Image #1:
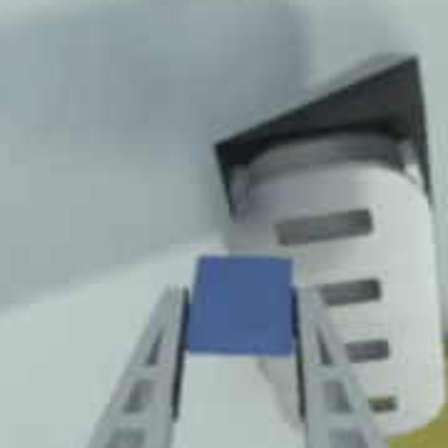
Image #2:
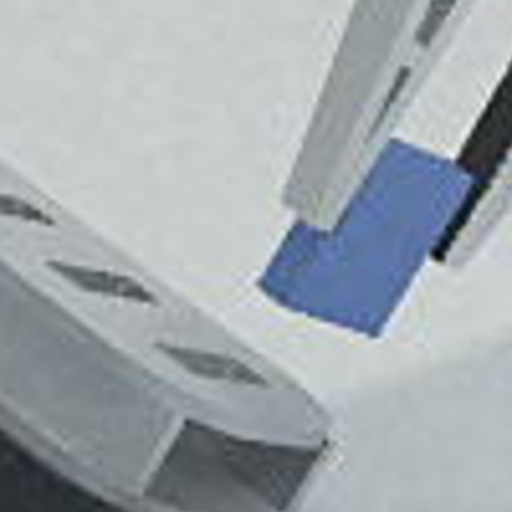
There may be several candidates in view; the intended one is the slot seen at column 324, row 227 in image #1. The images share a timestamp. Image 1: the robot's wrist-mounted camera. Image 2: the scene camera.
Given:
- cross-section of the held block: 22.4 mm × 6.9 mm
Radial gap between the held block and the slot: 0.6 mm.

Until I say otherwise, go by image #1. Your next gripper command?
Roll the held block 11° anticlockwise, as seen from its tail end. Move the held block 19 mm to the right and 4 mm toward the viewer. Then push it straight in.

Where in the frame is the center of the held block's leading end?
(244, 267)

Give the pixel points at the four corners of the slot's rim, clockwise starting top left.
(273, 221), (370, 207), (374, 234), (279, 247)

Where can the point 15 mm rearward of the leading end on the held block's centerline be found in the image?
(241, 310)

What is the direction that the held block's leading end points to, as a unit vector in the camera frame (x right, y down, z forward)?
[0.04, -0.56, 0.83]

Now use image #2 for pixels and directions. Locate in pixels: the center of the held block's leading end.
(316, 312)

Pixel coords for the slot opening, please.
(214, 365)

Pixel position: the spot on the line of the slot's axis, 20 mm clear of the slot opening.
(290, 237)

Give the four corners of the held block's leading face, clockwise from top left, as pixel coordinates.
(251, 283), (350, 316), (380, 340), (281, 308)

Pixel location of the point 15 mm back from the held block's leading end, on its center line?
(373, 218)

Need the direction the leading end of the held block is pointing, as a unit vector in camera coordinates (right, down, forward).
[-0.47, 0.79, 0.41]

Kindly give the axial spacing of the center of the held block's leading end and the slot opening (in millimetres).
10

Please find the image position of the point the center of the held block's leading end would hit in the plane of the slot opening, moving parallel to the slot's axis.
(278, 374)

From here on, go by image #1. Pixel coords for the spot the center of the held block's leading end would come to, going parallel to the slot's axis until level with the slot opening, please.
(246, 241)
